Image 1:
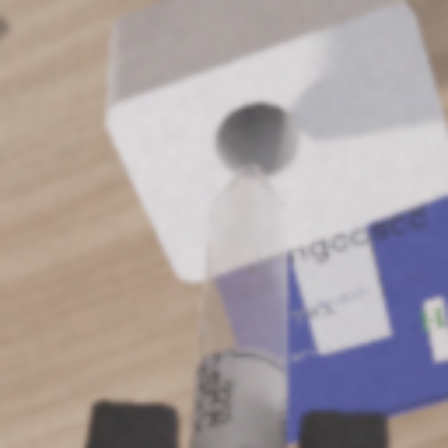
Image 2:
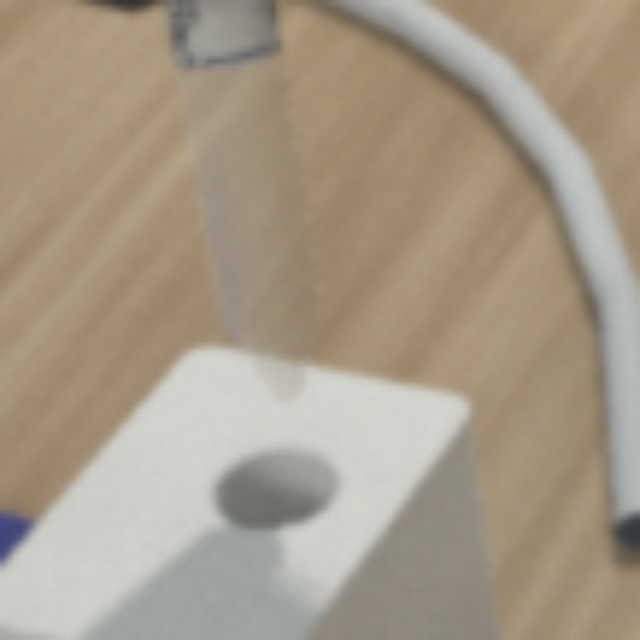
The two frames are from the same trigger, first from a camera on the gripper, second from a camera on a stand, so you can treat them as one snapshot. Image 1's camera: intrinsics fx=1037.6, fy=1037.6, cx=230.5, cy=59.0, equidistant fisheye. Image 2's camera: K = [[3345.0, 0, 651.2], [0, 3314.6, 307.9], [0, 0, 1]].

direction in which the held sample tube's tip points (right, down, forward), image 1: [0.04, -0.55, 0.84]
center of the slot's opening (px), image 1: (258,142)
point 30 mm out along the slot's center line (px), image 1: (281,245)
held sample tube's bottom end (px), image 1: (250,170)
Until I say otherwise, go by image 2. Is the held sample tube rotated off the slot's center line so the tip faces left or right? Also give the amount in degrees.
0 degrees
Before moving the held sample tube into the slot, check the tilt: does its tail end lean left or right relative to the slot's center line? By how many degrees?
0 degrees
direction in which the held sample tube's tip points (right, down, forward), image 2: [0.11, 0.91, 0.40]
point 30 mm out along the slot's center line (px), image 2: (236,266)
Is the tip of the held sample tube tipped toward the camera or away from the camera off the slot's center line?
toward
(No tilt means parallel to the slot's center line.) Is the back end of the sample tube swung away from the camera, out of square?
Yes
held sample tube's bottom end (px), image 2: (287,396)
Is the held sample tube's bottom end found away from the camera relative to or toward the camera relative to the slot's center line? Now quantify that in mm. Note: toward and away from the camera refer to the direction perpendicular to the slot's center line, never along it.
0 mm
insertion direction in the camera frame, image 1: [-0.08, -0.40, 0.91]
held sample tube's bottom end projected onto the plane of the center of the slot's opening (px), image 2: (301,480)
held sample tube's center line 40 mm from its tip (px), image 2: (227,52)
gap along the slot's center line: 12 mm
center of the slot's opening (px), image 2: (275,486)
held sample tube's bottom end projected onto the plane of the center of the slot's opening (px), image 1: (242,134)
